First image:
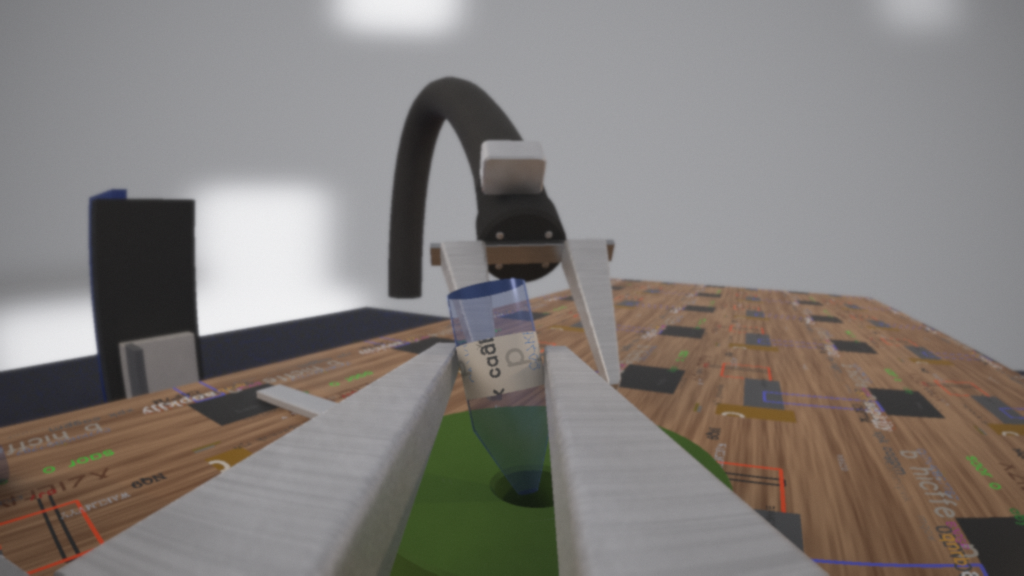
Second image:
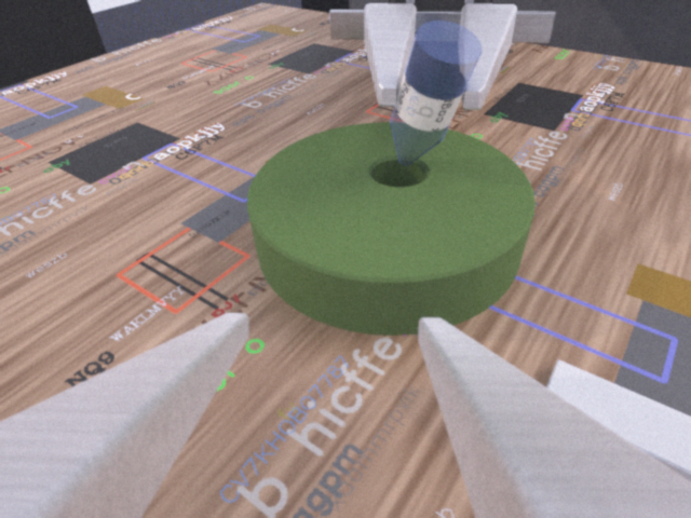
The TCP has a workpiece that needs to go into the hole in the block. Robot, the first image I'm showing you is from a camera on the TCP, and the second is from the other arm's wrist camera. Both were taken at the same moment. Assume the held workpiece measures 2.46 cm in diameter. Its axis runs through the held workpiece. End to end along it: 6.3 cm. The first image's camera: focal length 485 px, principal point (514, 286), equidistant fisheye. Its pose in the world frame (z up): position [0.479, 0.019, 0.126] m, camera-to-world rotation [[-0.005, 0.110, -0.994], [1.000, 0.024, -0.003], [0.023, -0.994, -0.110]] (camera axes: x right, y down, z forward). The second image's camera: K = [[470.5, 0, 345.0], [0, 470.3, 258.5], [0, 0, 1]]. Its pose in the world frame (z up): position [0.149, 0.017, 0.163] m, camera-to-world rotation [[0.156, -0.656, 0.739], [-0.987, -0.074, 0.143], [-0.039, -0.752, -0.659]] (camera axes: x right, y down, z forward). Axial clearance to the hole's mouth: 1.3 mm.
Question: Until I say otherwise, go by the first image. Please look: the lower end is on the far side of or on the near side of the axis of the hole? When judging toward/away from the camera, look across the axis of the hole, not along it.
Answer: Near side
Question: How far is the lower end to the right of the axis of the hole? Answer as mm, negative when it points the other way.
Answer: -2.0
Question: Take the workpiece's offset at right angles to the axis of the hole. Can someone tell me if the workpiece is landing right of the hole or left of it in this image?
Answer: It's landing left of it.
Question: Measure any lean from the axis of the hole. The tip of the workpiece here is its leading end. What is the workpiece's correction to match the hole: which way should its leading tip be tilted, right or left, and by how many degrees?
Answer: Left, 13.8 degrees
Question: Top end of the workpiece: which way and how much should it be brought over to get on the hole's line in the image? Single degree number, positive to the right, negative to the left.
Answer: 13.8°
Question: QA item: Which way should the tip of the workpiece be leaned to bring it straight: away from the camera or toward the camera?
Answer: The tip should be leaned 15.9° away from the camera.
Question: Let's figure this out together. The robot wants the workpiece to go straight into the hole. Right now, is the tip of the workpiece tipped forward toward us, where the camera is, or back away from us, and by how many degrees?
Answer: Forward toward us, 15.9 degrees.
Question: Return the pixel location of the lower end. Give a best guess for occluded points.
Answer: (527, 491)
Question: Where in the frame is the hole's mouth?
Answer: (534, 484)
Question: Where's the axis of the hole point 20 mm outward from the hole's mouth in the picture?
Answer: (537, 427)
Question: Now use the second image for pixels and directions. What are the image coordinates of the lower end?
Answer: (405, 161)
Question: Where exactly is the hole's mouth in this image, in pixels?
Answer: (399, 170)
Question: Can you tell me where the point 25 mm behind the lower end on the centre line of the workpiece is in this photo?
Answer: (419, 121)
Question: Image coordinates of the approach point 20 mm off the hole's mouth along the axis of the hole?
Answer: (400, 130)
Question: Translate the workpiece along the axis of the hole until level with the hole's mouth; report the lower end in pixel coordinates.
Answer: (404, 163)
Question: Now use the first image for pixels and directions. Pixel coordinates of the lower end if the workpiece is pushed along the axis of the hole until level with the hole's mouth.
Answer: (527, 495)
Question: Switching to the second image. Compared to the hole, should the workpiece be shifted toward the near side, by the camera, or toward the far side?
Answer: Toward the near side, 6.6 mm.
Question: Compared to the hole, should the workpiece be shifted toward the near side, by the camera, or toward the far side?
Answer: Toward the near side, 6.6 mm.
